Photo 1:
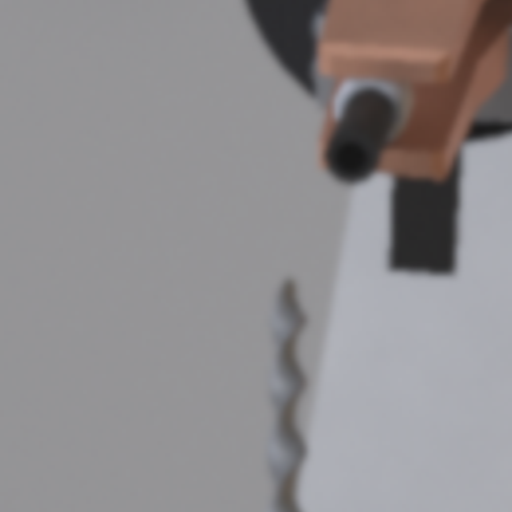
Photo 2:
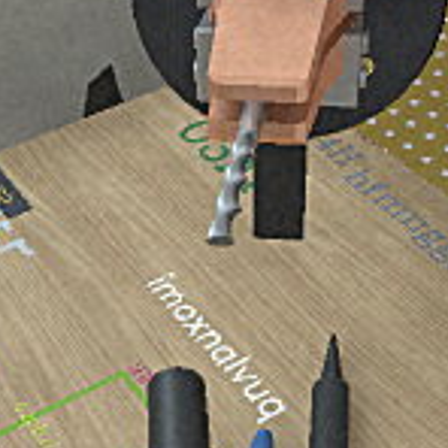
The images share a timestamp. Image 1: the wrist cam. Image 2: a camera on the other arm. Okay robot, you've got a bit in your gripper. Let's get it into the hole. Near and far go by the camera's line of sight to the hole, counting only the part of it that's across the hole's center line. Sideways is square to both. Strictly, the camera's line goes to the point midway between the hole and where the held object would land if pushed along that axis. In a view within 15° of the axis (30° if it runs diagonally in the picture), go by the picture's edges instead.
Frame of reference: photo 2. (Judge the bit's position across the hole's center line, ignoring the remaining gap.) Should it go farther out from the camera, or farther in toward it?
Farther out from the camera, 2.6 mm.

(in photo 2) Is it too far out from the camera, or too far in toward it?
Too far in toward the camera, 2.6 mm.

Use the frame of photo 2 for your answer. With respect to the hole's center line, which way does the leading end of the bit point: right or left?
Left

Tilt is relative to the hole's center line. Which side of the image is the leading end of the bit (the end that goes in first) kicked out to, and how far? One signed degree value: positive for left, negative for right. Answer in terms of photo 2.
10°

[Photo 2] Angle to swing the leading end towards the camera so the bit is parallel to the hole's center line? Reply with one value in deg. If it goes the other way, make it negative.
-11

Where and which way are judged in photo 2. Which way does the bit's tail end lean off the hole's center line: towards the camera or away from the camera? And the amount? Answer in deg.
11° away

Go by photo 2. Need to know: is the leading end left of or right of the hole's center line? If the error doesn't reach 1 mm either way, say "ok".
Right

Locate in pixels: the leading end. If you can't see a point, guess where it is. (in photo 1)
(289, 292)

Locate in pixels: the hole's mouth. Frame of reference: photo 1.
(351, 157)

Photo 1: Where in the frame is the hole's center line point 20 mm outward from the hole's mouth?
(324, 222)

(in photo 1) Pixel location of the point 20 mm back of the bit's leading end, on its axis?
(288, 415)

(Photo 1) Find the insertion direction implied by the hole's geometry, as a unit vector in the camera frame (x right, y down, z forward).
[0.16, -0.40, 0.90]

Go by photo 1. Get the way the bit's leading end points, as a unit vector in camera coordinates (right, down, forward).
[-0.02, -0.58, 0.81]

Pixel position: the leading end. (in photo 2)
(220, 241)

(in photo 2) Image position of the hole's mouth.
(176, 387)

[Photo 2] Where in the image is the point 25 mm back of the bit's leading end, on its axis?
(239, 167)

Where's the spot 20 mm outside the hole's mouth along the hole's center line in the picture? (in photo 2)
(170, 279)

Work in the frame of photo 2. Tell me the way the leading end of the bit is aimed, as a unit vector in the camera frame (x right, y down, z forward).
[-0.15, 0.43, -0.89]

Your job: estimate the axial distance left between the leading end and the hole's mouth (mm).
24.0

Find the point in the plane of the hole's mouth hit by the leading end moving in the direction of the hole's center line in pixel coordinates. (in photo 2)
(235, 367)

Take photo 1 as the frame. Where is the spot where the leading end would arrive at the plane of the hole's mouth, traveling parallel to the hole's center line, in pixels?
(325, 207)

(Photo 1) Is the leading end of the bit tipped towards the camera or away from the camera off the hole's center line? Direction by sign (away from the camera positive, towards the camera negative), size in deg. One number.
-7

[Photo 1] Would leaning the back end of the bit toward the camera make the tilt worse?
No
